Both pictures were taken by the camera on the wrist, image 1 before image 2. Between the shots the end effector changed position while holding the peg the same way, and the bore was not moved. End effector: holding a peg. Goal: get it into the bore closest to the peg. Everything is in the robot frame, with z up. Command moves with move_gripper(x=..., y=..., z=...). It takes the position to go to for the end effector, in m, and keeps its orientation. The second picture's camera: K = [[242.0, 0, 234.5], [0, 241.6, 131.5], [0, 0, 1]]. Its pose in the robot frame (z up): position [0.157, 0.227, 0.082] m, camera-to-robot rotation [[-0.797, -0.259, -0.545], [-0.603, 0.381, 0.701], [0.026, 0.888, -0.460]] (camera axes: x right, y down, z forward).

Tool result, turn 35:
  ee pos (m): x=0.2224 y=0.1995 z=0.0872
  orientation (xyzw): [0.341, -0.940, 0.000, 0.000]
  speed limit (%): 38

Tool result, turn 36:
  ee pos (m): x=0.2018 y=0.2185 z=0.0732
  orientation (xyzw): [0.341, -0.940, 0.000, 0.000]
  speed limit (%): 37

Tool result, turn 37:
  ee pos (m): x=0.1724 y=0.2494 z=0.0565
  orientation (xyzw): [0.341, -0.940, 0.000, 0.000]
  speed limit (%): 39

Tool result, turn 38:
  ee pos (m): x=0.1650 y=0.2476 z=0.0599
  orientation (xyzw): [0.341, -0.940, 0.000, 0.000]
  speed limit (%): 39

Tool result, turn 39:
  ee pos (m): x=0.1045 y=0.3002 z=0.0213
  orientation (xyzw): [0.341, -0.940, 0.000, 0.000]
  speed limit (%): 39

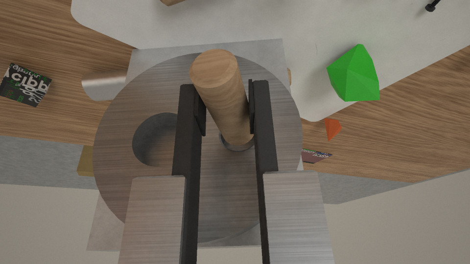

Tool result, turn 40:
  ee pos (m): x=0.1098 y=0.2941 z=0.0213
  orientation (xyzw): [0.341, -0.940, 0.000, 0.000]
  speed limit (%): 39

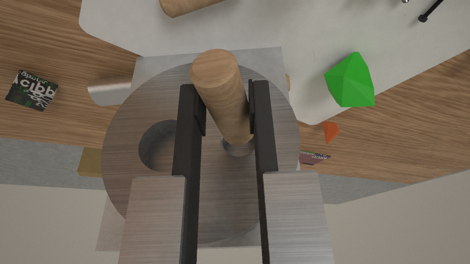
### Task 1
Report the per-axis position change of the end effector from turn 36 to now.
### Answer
x=-0.0920 y=0.0756 z=-0.0519

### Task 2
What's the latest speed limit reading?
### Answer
39%
